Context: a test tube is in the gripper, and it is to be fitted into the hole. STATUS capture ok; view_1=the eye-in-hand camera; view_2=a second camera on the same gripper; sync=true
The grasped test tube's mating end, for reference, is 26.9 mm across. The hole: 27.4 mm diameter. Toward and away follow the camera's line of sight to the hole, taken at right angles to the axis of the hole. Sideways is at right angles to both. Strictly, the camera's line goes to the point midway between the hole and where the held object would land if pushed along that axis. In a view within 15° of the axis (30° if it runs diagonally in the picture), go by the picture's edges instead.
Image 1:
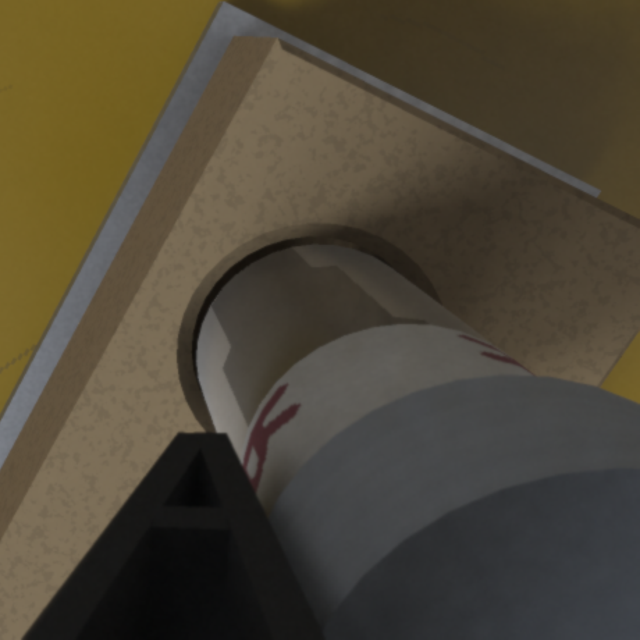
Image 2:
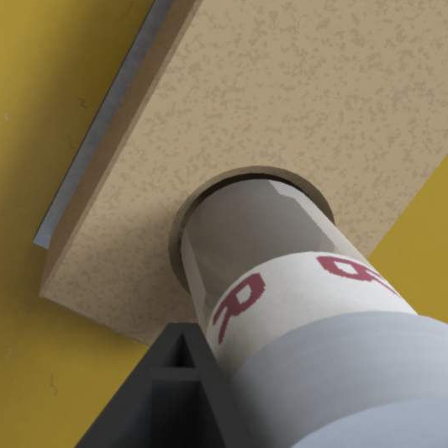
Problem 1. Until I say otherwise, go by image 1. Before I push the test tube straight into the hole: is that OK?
Yes. It's lined up and straight, so guide it straight in.
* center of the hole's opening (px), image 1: (310, 353)
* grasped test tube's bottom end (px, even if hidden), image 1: (311, 353)
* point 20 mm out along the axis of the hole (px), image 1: (356, 415)
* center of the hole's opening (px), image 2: (250, 243)
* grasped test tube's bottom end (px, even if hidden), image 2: (251, 244)
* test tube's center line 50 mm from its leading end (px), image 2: (344, 413)
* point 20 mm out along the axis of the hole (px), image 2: (277, 292)
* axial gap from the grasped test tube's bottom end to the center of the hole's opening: 0.2 mm
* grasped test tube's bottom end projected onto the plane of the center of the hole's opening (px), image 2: (251, 243)
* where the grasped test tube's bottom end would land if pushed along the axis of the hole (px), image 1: (310, 353)
